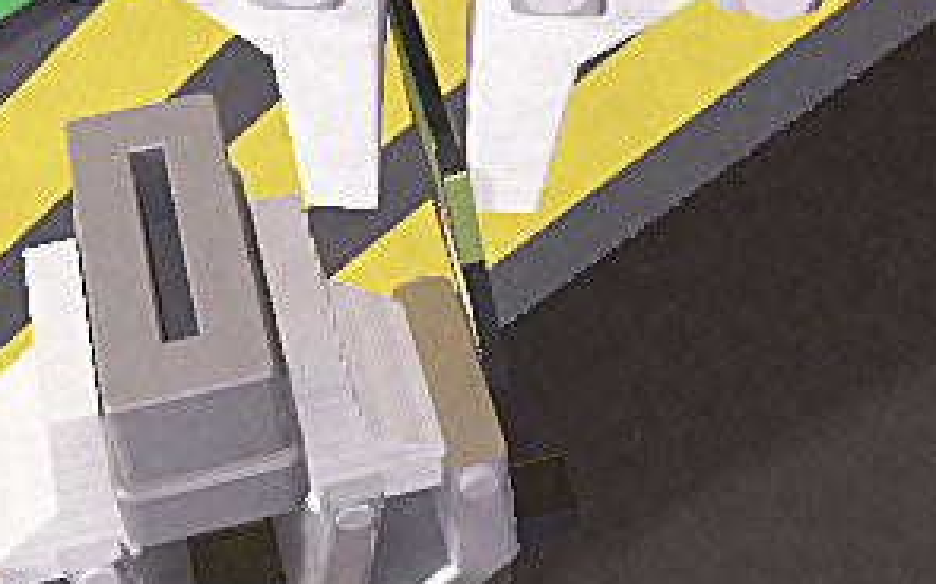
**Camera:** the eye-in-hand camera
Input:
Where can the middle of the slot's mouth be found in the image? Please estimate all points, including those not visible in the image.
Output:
(163, 237)
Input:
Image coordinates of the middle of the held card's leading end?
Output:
(467, 283)
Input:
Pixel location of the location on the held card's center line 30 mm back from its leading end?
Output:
(424, 82)
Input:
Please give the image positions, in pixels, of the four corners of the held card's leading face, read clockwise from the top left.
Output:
(428, 192), (448, 186), (510, 385), (488, 391)
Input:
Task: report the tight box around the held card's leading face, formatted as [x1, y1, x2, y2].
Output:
[428, 186, 510, 391]
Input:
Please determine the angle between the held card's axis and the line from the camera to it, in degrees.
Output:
34.5°
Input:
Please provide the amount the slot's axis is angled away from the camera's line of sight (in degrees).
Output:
39.2°
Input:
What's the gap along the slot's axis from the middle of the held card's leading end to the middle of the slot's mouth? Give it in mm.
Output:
5 mm
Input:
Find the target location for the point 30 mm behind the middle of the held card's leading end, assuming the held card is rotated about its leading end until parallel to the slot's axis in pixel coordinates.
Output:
(464, 69)
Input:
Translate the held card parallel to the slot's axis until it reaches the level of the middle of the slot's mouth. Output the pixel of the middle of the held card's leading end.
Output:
(468, 313)
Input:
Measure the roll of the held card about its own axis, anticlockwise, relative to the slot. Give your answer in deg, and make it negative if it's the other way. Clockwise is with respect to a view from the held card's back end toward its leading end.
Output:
-1.3
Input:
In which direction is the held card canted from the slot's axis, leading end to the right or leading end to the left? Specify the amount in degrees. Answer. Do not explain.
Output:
Right, 6.7°
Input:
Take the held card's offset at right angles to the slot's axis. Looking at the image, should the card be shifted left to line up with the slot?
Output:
Yes
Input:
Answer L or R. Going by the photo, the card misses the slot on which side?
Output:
R
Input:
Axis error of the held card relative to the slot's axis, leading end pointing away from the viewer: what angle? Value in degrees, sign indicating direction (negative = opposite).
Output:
1.4
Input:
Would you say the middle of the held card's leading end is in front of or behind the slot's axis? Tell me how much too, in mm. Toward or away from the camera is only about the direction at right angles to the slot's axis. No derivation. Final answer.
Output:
In front, 15 mm
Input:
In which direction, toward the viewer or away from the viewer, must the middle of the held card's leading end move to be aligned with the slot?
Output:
Away
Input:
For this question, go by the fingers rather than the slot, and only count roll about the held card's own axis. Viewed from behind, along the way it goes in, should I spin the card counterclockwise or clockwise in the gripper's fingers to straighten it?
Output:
clockwise
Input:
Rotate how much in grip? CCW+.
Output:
-14.5°
